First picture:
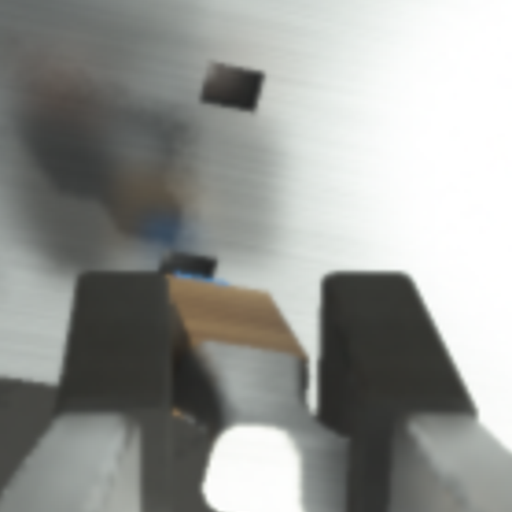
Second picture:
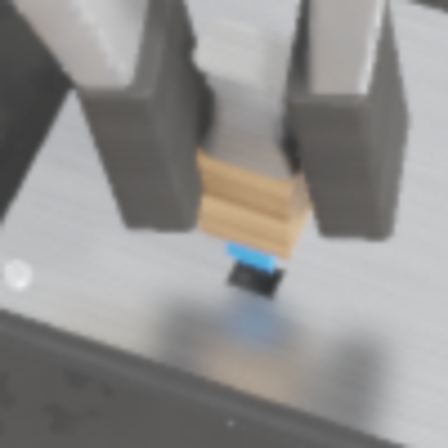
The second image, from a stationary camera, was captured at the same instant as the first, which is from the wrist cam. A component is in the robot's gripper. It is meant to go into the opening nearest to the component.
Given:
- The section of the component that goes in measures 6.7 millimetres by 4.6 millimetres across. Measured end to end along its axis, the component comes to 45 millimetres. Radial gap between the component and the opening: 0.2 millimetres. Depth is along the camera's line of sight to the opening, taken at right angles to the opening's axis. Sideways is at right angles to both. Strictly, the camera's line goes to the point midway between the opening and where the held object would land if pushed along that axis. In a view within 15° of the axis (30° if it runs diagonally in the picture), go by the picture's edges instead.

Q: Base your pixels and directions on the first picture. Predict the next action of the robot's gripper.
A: It's lined up and straight, so guide it straight in.
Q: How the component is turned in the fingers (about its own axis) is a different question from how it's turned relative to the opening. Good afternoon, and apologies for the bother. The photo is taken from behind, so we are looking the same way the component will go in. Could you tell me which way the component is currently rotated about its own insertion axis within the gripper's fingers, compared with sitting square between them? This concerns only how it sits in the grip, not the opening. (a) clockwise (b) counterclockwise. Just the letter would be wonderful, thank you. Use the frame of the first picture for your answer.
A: a
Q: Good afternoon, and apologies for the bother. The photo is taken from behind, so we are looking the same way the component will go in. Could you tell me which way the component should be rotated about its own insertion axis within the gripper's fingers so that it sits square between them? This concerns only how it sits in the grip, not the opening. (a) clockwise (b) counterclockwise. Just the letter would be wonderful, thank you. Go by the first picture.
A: b
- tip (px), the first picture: x=196, y=293
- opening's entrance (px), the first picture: x=186, y=273
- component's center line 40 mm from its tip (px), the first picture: x=271, y=450
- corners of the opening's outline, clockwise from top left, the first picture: x=164, y=250, x=218, y=259, x=208, y=296, x=155, y=287
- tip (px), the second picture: x=255, y=250
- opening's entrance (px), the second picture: x=255, y=277
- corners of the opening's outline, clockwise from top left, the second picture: x=238, y=255, x=285, y=270, x=272, y=299, x=225, y=283
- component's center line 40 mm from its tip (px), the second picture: x=254, y=80
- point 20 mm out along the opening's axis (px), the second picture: x=254, y=198
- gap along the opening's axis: 7 mm
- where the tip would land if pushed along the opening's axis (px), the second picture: x=256, y=277
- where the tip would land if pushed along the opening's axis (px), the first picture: x=187, y=273
